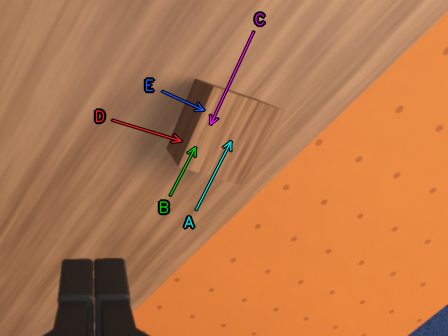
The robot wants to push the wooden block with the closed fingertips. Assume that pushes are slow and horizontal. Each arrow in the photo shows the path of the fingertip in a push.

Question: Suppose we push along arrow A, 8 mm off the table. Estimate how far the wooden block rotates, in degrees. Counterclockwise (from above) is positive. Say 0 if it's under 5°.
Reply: 19
